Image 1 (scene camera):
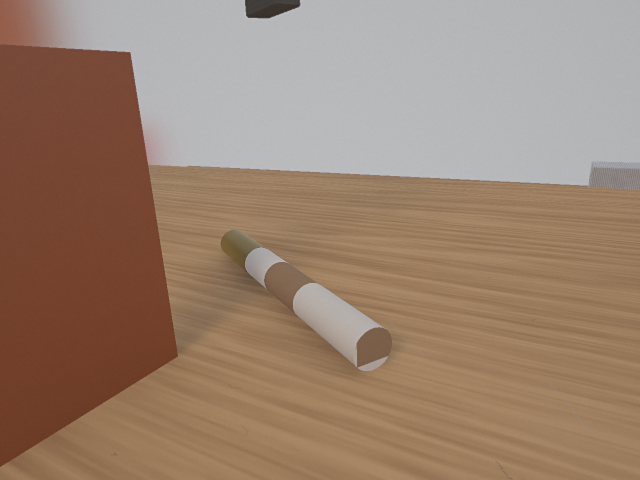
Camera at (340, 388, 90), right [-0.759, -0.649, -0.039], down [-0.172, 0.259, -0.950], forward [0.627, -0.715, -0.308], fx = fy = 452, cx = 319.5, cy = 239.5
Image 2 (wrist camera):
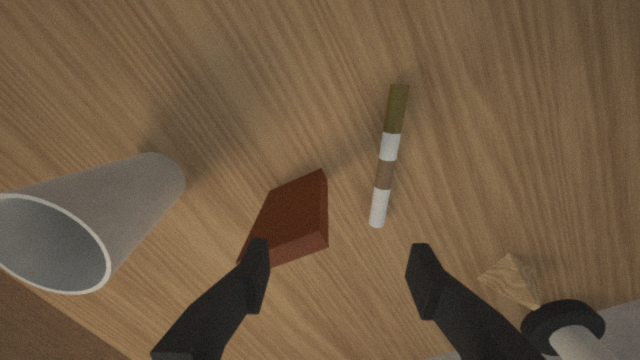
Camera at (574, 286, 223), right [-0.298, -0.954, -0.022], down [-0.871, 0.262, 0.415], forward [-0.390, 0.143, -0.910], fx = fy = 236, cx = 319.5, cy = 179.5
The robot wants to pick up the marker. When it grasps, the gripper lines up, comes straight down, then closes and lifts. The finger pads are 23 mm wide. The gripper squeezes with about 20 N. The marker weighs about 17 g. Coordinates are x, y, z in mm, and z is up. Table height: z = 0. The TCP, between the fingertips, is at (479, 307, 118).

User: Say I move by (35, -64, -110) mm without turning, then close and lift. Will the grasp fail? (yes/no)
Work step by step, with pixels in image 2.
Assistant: Open fingertips: (346, 125) and (434, 127)
Their height above the table: 8 mm
Way in: clear.
The fingers overlap it by 8 mm from their tips.
Width at the pads: 15 mm
Once gripped, the pads press on it about 5° from head-on.
Weight: about 17 g
Center of mass: (386, 162), 33 mm horizontally from the middle of where it's gripped
The pads can hold that.
Answer: no

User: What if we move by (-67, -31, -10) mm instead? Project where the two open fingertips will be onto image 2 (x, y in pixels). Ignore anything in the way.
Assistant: (349, 308) and (462, 312)
